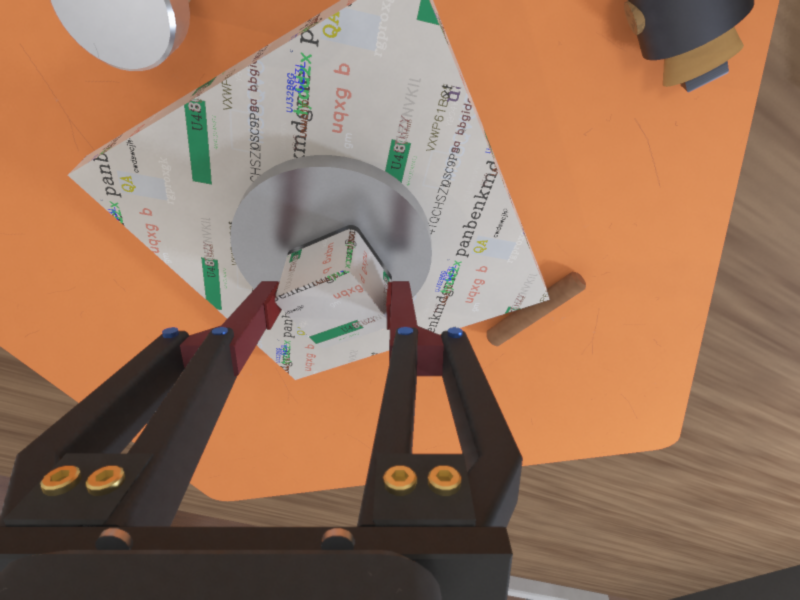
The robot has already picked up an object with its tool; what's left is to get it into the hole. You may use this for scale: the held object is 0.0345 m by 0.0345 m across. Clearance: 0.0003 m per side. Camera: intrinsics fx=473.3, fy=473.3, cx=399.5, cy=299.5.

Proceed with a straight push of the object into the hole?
Yes. It's lined up and straight, so push it straight in.
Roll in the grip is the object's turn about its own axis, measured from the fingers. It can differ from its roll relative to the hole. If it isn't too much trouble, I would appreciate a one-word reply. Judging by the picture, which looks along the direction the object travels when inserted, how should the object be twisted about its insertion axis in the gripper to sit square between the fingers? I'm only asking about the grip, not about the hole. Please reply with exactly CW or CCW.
CW
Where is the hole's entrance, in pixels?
[340, 266]
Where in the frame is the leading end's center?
[339, 270]
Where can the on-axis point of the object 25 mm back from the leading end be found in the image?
[333, 312]
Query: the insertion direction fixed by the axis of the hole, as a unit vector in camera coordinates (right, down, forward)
[0.01, -0.70, 0.71]
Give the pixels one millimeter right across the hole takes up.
2.3
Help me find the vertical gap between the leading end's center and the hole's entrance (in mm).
2.8 mm
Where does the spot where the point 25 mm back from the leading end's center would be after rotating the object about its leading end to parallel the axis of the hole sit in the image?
[333, 312]
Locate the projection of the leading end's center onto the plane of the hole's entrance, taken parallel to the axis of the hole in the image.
[340, 266]
